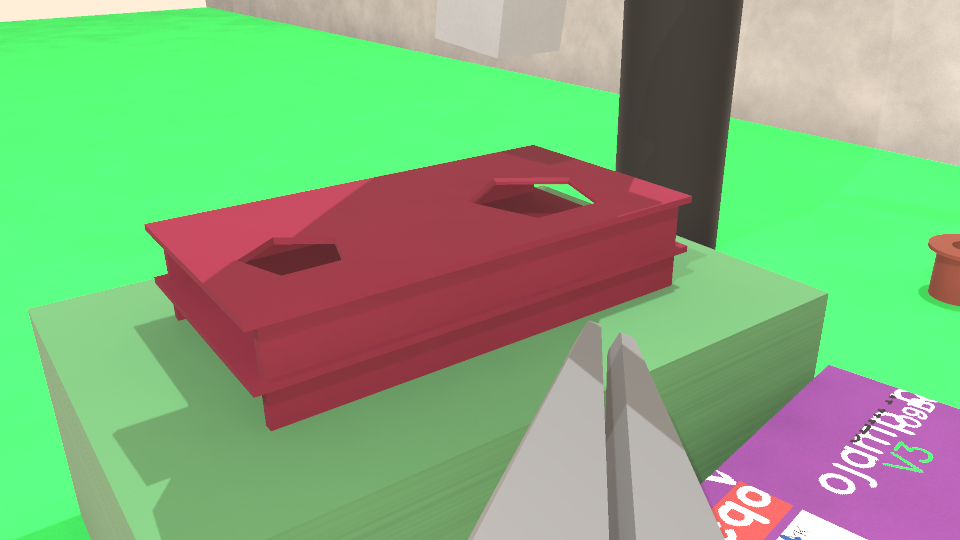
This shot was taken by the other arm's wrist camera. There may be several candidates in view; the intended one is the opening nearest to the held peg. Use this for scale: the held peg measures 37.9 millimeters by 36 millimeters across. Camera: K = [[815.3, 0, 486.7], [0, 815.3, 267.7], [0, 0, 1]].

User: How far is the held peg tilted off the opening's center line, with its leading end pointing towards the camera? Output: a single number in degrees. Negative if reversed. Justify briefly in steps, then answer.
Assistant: If it were straight, the held peg would be seen about 82° from end-on
It's seen about 74° from end-on
Its tail end leans 82 - 74 = 8° nearer to the camera, so its leading end points further from the camera
Answer: -8

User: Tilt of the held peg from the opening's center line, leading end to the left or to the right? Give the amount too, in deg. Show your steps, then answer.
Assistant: Leading end at (497, 38)
10 mm back along its center line: (500, 5)
If it were straight, that would be at (497, 4)
The difference has a component of 3.7 px to the right
At about 3.3 px/mm, that's 3.7 / 3.3 = 1.1 mm
Its tail end leans asin(1.1 / 10) = 6° that way, so its leading end points to the left
Answer: left, 6 deg

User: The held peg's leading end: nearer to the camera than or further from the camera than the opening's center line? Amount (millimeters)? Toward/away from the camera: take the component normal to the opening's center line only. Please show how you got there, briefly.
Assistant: Leading end at (497, 38), opening at (534, 194)
Gap along the axis ≈ 45.3 mm
Pushed straight in, it lands at (497, 179)
Its miss has a component of 15.0 px further from the camera
Scale that way ≈ 0.95 px/mm
Offset = 15.0 / 0.95 = 15.8 mm
Answer: further, 15.8 mm

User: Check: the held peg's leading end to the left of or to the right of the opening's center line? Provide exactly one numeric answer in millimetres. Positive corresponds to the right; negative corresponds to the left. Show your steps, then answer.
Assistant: Leading end at (497, 38), opening at (534, 194)
Gap along the axis ≈ 45.3 mm
Pushed straight in, it lands at (497, 179)
Its miss has a component of 36.4 px to the left
Scale that way ≈ 3.11 px/mm
Offset = 36.4 / 3.11 = 11.7 mm
Answer: -11.7

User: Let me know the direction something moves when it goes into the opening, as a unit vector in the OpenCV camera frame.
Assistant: [0.01, 0.92, 0.40]
